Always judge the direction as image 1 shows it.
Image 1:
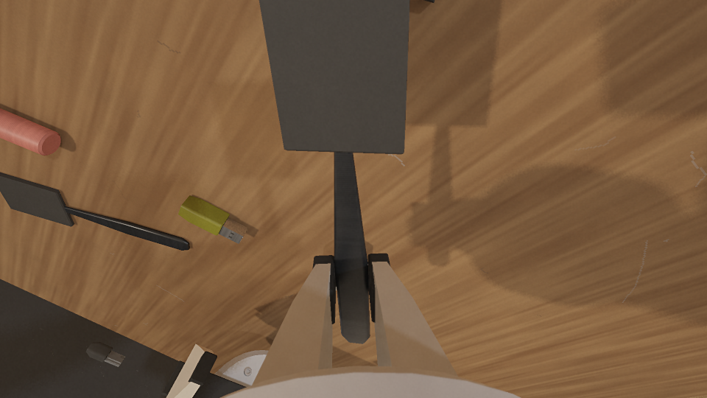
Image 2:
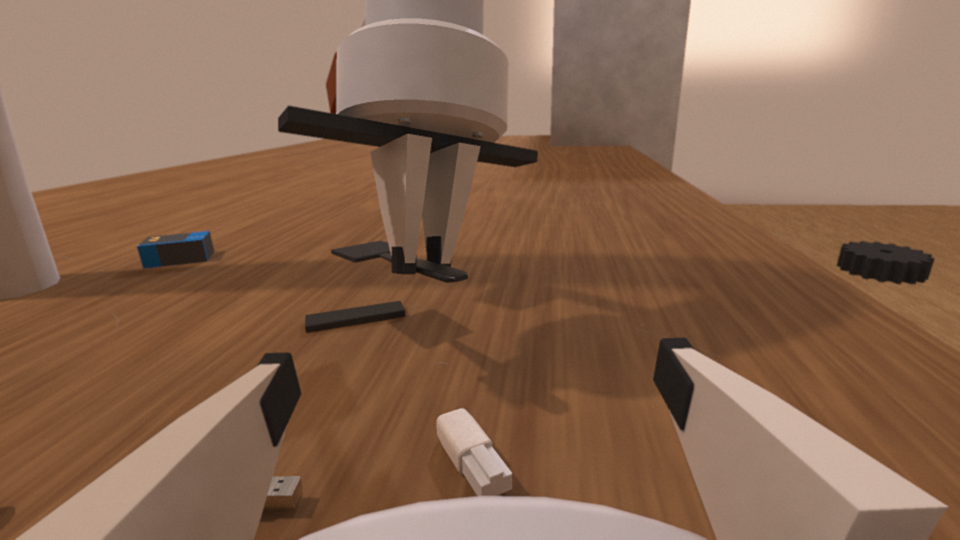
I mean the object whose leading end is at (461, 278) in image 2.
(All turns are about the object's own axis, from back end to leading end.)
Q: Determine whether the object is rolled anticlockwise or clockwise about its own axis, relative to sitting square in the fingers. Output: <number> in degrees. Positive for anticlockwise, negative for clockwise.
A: -12
